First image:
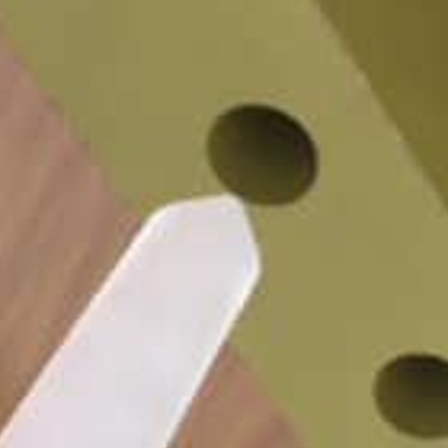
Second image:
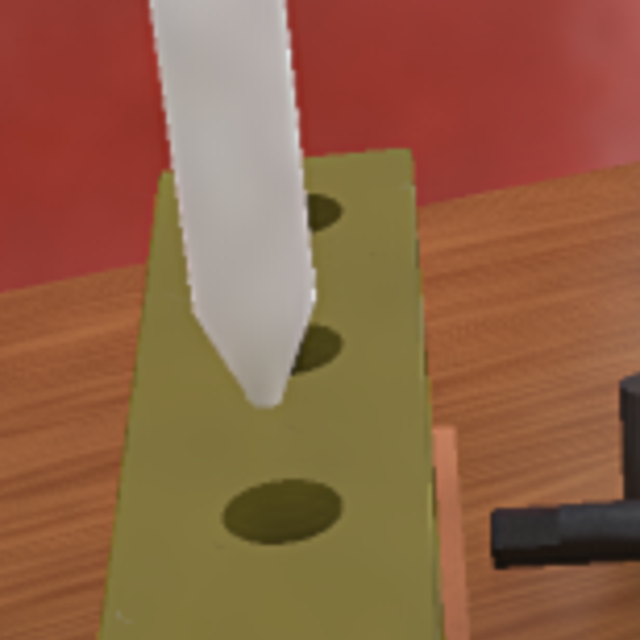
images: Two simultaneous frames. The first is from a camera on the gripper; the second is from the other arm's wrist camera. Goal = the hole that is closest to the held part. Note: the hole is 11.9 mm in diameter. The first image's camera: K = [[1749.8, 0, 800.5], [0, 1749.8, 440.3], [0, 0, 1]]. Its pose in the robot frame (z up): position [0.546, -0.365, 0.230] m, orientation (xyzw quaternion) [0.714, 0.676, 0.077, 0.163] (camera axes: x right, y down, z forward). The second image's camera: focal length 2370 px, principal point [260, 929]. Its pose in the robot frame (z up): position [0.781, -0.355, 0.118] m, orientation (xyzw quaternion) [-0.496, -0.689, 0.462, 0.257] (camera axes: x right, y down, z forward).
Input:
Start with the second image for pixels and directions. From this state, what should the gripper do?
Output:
It's lined up and straight, so slide it straight in.
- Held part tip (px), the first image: [229, 207]
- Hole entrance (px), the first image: [262, 156]
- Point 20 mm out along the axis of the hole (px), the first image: [208, 242]
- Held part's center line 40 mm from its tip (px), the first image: [96, 424]
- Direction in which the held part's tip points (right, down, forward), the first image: [0.00, -0.55, 0.83]
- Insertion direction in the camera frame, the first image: [0.00, -0.55, 0.83]
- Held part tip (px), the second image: [266, 400]
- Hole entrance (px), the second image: [282, 511]
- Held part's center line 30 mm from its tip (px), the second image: [228, 89]
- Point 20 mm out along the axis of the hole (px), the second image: [259, 324]
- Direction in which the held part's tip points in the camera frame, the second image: [0.11, 0.74, 0.66]
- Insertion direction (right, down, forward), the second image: [0.11, 0.75, 0.66]
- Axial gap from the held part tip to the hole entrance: 12 mm
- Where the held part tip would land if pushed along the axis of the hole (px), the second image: [280, 511]
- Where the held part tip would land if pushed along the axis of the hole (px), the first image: [260, 157]
